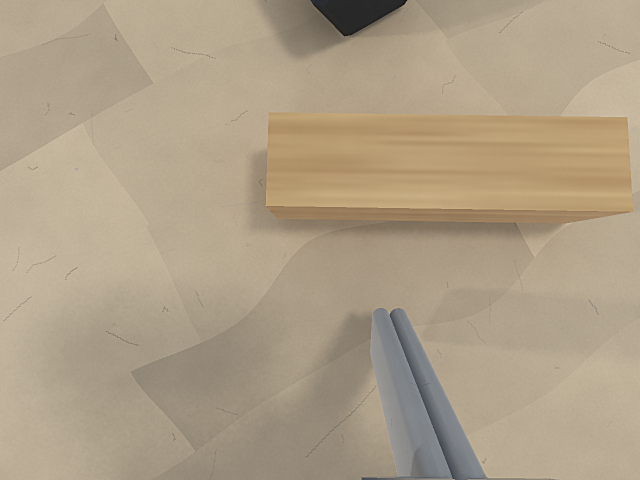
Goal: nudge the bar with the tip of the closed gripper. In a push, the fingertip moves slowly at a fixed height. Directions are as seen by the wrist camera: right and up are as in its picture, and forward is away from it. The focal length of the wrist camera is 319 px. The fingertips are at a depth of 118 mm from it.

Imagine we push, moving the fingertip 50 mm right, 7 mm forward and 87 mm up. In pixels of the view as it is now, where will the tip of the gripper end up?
[511, 105]

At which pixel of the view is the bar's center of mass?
[432, 173]

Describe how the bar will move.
It slides, and turns counterclockwise by about 35° (seen from above).
